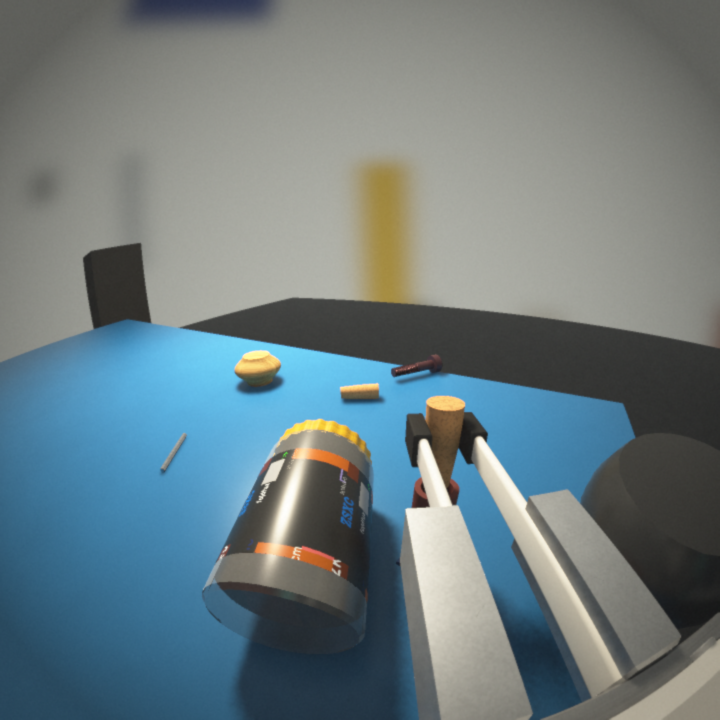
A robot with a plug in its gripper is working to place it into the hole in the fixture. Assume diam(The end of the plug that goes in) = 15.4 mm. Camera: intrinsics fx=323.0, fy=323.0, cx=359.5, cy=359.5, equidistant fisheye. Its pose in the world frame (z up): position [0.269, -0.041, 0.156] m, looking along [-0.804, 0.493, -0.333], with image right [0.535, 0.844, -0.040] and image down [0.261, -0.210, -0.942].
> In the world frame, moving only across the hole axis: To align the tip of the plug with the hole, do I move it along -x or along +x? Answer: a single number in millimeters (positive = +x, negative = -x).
1
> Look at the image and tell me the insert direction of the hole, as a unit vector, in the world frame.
[0.04, -0.09, -0.99]
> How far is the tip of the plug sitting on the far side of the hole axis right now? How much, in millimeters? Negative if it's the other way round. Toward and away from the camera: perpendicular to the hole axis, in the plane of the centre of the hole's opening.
0
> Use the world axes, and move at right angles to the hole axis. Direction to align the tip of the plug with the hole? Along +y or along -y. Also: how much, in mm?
0 mm
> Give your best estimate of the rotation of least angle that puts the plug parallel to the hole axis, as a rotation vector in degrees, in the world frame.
[-1, 1, 0]
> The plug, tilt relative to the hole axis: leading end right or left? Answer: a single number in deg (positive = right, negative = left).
1
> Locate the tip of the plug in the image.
x=436, y=482
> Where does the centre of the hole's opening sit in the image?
x=437, y=487
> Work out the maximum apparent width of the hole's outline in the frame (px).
33 px
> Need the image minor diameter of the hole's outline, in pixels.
19 px
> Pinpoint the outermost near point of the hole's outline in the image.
x=435, y=497
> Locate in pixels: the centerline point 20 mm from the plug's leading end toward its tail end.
x=441, y=445
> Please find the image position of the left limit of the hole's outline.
x=420, y=484
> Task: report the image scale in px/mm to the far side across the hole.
1.2
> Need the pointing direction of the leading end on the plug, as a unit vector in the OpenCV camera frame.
[0.00, 0.97, 0.26]
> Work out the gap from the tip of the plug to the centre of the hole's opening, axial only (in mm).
3 mm
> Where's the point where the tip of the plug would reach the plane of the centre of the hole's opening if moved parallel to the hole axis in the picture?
x=435, y=486
